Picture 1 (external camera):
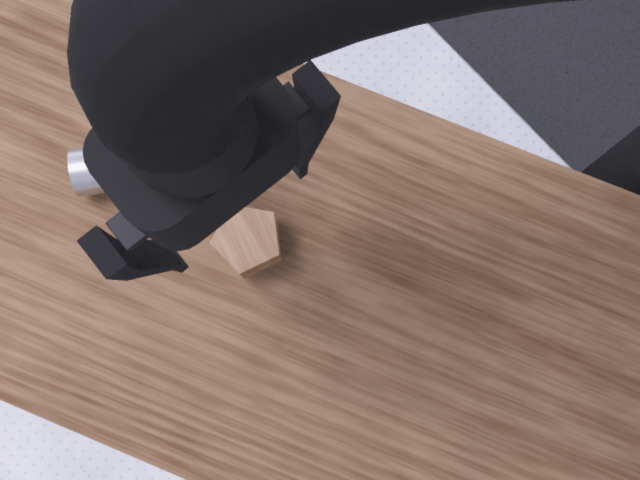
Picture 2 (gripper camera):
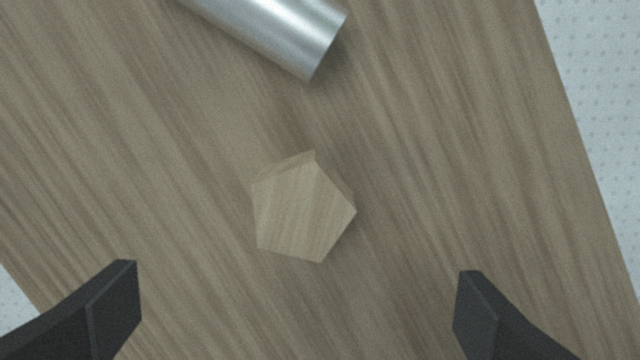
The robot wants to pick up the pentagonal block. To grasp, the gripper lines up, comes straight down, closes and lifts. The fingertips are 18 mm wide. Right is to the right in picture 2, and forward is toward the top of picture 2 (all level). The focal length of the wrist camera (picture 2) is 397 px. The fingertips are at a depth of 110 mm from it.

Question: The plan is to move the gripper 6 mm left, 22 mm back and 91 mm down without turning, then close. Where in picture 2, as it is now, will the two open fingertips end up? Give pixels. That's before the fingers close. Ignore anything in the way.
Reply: (212, 235) and (382, 241)

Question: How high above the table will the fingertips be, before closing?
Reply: 16 mm

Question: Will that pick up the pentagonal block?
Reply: Yes
